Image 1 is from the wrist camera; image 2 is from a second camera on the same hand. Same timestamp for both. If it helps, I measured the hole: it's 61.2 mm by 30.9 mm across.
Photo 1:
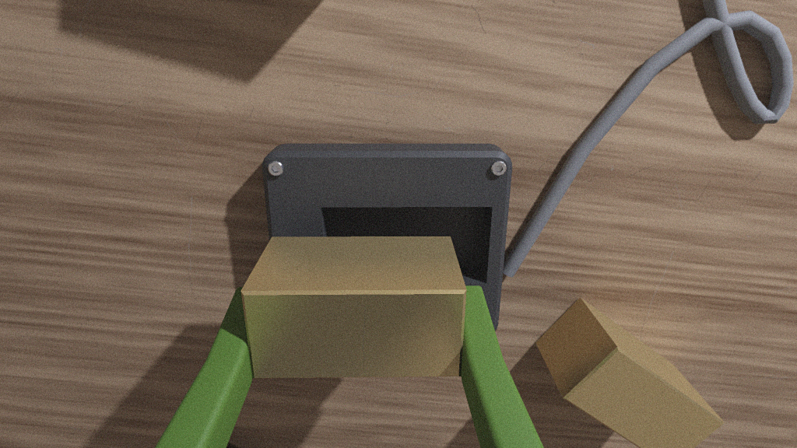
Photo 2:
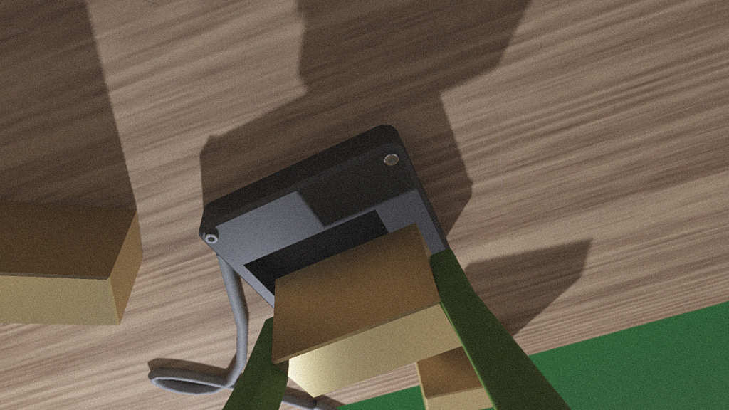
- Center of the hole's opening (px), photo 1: (406, 246)
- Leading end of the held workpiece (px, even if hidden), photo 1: (362, 273)
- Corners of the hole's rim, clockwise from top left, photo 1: (321, 207), (492, 206), (486, 283), (325, 284)
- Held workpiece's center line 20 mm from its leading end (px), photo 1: (359, 304)
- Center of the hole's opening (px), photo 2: (324, 259)
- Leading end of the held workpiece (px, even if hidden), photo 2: (358, 271)
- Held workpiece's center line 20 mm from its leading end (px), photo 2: (364, 313)
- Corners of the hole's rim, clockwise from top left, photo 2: (242, 264), (375, 209), (402, 255), (281, 303)
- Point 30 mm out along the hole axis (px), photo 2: (329, 318)
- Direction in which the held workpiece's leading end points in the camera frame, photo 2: [-0.12, -0.63, 0.77]
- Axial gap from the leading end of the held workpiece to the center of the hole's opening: 16 mm
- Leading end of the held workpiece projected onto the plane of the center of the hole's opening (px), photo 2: (354, 242)
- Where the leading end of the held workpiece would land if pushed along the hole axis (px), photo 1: (364, 253)
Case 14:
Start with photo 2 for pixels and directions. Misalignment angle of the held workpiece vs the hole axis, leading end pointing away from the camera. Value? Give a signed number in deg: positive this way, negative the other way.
+1
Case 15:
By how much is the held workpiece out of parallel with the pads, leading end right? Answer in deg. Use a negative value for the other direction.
0
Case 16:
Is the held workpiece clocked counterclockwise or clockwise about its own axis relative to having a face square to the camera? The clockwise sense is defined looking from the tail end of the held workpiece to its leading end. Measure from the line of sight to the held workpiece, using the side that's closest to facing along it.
Counterclockwise
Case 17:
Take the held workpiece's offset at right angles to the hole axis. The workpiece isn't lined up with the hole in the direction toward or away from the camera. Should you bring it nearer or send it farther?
Farther
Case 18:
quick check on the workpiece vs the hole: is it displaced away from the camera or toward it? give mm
toward the camera, 8 mm
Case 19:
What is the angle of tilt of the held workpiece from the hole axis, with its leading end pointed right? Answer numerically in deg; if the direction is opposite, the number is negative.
0
